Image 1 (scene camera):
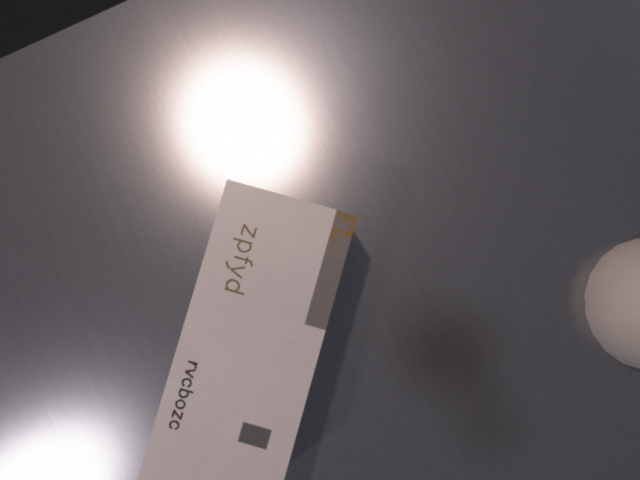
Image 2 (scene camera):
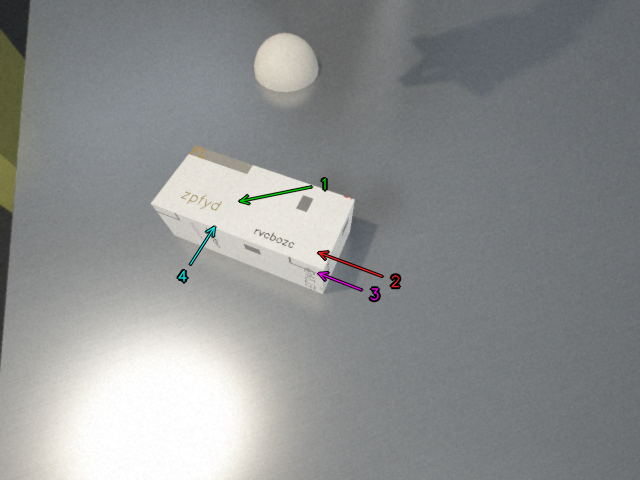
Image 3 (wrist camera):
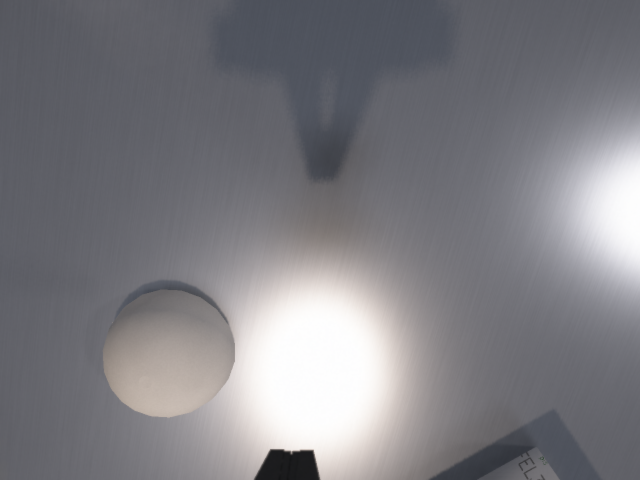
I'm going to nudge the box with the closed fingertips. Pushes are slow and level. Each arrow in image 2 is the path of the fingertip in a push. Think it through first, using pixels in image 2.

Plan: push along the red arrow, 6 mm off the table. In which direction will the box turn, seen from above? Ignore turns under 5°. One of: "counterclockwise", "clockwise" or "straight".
Center of mass: (258, 218)
Path: (382, 276) to (319, 252)
Looking along the push, its line passes 1 mm left of the center of mass.
That leaves almost no lever to turn it.
Answer: straight
